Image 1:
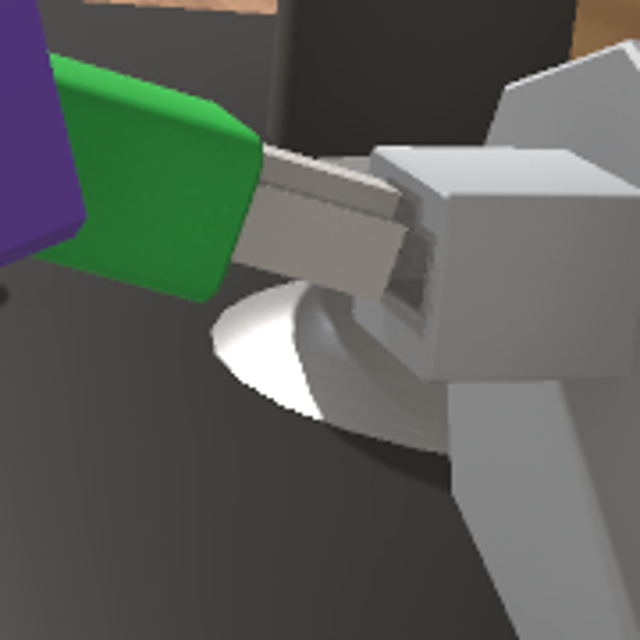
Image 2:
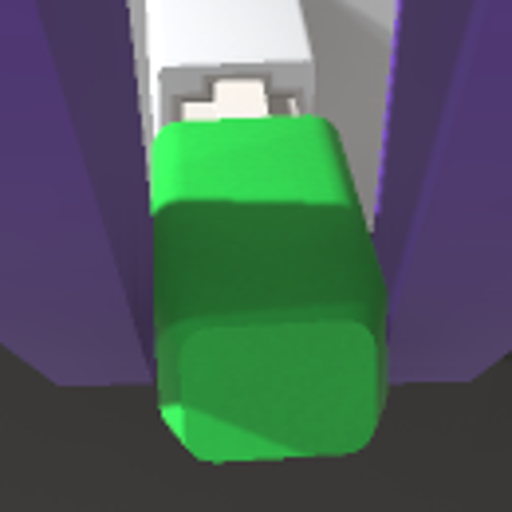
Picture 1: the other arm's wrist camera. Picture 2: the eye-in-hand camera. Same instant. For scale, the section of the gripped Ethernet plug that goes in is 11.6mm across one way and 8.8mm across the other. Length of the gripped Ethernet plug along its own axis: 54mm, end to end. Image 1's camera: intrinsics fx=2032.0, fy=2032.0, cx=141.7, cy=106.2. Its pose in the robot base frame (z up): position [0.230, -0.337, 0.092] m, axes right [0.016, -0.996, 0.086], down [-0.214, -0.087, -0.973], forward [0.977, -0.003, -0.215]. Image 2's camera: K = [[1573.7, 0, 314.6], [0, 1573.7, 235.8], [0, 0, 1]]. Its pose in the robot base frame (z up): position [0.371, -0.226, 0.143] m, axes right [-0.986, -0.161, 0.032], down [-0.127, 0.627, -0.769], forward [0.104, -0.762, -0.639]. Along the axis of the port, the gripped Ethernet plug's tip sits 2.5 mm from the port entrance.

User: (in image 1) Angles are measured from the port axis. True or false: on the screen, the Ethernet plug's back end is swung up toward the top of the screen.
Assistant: True

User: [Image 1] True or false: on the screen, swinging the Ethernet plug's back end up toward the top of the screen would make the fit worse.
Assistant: True

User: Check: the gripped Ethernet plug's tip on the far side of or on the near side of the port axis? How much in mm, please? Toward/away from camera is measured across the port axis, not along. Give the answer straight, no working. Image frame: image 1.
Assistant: 0.4 mm to the near side

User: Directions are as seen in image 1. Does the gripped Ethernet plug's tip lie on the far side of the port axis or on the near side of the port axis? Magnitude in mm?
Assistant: 0.4 mm to the near side
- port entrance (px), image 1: (397, 261)
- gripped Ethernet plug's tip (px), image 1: (371, 247)
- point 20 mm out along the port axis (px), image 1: (176, 261)
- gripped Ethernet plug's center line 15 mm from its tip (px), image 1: (213, 201)
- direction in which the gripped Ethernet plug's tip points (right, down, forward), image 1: [0.92, 0.28, 0.29]
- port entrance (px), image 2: (237, 125)
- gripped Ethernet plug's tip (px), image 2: (239, 129)
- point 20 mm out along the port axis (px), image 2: (256, 244)
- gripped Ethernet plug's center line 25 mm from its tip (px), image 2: (254, 228)
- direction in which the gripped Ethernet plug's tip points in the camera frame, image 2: [-0.10, -0.42, 0.90]
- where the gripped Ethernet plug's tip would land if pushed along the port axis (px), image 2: (237, 115)
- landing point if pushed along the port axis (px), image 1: (398, 247)

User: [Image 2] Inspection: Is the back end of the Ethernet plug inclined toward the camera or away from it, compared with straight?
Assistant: The back end is inclined 14.8° toward the camera.

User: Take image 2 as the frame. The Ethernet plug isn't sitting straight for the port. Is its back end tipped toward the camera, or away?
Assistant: Toward
